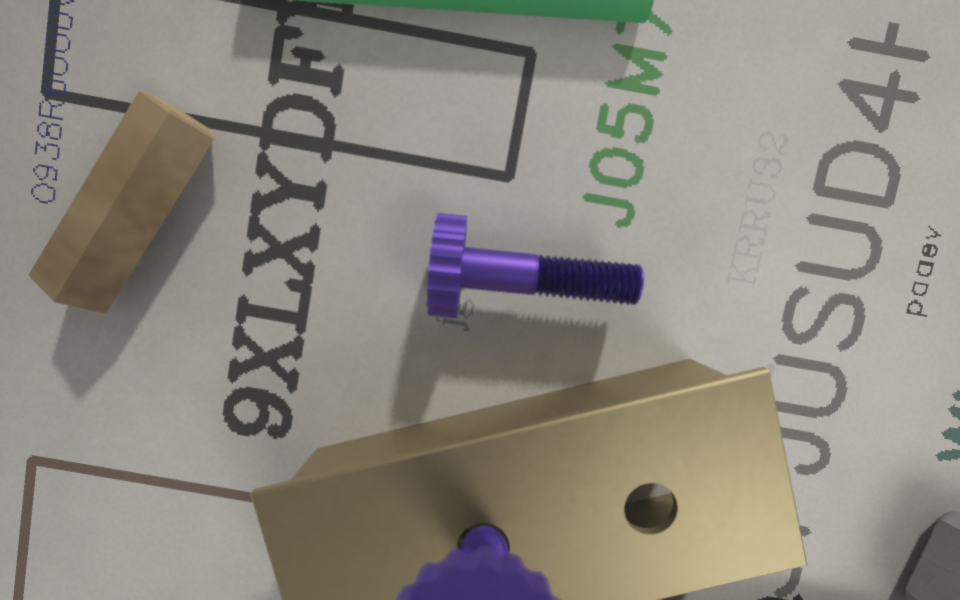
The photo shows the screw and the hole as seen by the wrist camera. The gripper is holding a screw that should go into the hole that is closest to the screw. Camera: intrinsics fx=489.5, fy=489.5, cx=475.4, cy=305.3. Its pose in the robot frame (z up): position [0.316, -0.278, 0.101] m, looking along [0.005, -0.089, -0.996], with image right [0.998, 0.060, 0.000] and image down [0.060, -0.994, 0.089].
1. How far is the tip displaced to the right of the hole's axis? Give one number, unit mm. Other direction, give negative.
0.1
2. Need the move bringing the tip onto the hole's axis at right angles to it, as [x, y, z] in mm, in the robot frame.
[-0.1, -0.3, 0.0]
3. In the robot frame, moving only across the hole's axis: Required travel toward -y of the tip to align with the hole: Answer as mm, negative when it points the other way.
0.3
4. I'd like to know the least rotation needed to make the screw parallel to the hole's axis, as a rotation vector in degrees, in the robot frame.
[16, 3, 0]
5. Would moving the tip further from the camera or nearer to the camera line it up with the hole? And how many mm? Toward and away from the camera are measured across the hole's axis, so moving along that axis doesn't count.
Further, 0.3 mm
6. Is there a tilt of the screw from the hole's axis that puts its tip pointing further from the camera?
Yes
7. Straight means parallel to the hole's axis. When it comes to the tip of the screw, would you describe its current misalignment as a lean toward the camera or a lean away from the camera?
Away
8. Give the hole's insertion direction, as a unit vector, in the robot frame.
[0.00, 0.00, -1.00]
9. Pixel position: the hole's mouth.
[483, 548]
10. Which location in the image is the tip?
[484, 550]
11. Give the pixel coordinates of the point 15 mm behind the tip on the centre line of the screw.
[482, 583]
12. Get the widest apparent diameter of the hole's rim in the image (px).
53 px
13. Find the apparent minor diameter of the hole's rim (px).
50 px
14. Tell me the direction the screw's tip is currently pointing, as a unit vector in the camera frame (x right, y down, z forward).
[0.03, 0.19, 0.98]
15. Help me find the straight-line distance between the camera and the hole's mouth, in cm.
9.2 cm
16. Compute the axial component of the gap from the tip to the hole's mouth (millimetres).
1.2 mm
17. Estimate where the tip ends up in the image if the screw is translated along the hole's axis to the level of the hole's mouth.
[484, 546]
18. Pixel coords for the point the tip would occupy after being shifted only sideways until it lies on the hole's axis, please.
[483, 552]
